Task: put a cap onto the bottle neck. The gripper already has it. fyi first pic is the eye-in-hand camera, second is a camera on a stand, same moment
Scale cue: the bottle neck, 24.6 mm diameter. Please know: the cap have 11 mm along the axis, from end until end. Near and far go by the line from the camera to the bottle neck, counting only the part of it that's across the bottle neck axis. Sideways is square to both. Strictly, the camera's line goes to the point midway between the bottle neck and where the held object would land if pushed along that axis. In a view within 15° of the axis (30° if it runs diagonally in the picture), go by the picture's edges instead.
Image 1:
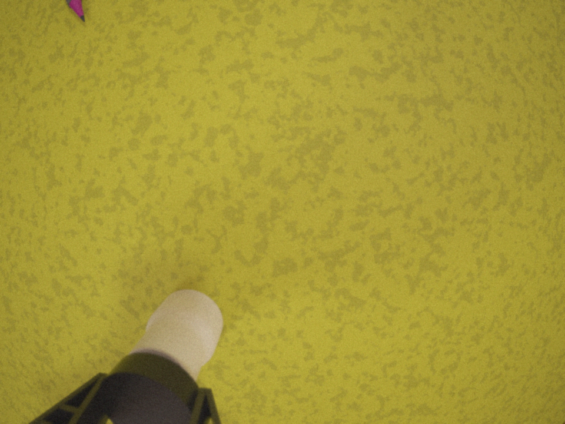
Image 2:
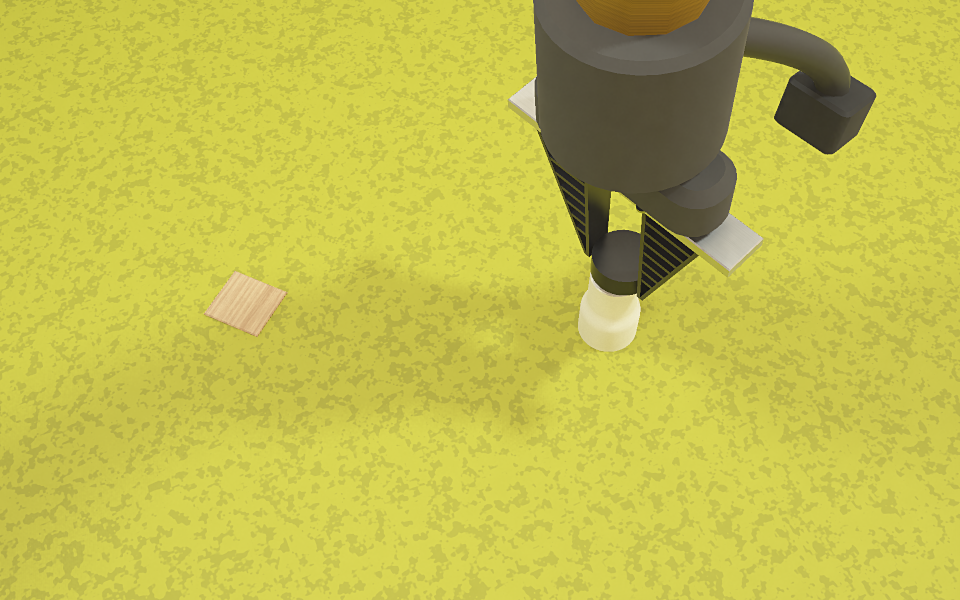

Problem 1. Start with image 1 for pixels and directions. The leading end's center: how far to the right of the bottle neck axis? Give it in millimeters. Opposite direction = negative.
2.2

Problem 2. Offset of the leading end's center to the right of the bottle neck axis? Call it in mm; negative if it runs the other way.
2.2

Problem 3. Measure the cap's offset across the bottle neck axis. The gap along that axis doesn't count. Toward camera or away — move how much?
1.6 mm away from the camera.

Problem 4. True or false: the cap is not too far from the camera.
True
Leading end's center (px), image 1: [157, 391]
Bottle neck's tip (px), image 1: [156, 378]
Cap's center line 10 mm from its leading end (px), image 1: [145, 411]
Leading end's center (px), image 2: [622, 269]
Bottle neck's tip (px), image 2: [616, 274]
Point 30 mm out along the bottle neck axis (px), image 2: [623, 237]
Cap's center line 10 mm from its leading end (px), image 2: [624, 256]
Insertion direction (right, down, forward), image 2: [0.01, 0.54, 0.84]
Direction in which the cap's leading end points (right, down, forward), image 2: [0.03, 0.56, 0.83]
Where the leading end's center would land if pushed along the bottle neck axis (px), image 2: [620, 277]
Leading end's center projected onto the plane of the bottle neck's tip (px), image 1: [163, 379]
